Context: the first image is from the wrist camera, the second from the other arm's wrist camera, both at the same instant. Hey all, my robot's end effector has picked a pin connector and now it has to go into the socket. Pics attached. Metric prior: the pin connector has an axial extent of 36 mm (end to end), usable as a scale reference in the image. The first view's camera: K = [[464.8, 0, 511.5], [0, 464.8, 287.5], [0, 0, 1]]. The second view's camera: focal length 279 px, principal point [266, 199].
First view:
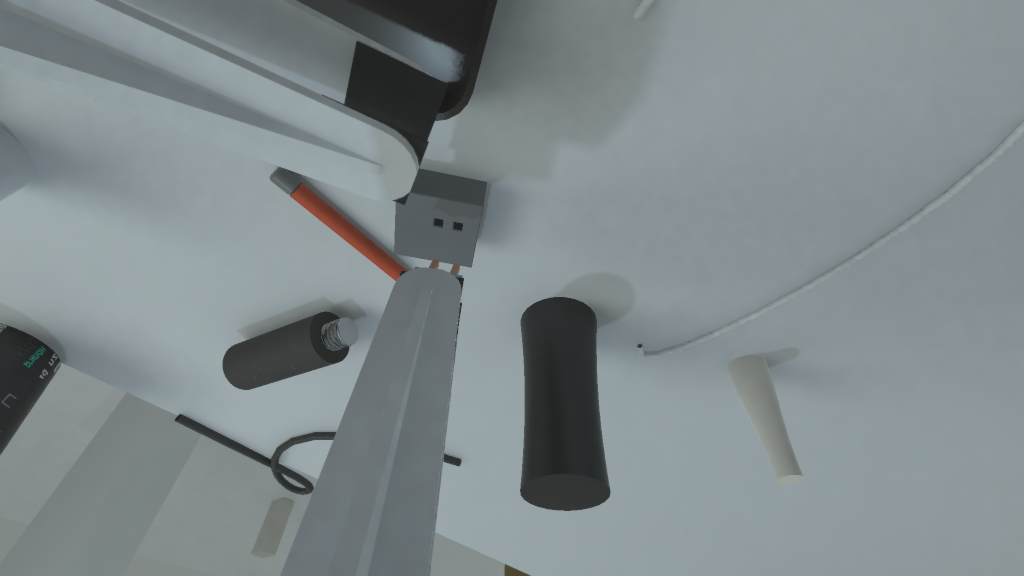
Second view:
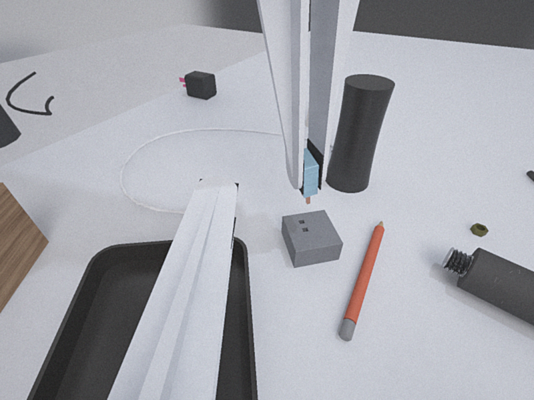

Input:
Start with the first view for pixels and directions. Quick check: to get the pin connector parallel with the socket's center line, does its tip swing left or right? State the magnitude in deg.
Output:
left, 7°
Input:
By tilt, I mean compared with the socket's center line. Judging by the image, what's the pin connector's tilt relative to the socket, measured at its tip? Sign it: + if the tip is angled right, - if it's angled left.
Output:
7°
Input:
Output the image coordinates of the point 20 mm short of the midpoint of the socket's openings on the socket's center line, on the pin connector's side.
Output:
[441, 256]
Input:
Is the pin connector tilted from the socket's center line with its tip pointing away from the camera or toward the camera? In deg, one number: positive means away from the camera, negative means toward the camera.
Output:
+8
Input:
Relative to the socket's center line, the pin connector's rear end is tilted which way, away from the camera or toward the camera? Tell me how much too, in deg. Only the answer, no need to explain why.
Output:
toward, 8°
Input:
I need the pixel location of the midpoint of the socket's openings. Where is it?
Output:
[448, 225]
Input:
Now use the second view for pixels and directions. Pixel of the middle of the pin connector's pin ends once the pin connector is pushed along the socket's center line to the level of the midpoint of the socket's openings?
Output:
[302, 222]
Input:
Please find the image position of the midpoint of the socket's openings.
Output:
[303, 225]
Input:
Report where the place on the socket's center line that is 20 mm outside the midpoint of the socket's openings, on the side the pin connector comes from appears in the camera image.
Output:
[305, 204]
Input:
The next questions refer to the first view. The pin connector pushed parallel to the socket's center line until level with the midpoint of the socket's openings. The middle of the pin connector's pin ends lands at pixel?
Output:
[454, 227]
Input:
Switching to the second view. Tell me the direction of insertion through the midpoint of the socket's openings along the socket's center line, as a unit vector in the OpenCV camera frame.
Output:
[0.00, 0.75, 0.66]
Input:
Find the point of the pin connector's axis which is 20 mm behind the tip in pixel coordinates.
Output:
[305, 177]
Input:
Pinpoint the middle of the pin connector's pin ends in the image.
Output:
[305, 198]
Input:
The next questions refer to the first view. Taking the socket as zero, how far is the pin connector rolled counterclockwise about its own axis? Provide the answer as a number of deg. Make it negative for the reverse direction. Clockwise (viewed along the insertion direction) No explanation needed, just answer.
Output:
+4
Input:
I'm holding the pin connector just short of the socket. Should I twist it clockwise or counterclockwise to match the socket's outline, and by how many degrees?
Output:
Clockwise, 4 degrees.
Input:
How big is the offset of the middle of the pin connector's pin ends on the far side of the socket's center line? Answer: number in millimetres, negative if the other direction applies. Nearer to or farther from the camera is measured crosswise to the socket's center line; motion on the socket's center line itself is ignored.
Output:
0
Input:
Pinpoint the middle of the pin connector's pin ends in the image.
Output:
[446, 264]
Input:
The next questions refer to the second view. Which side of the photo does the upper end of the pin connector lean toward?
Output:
The left.
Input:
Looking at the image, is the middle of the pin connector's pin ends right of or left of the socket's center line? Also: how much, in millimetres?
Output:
left, 1 mm
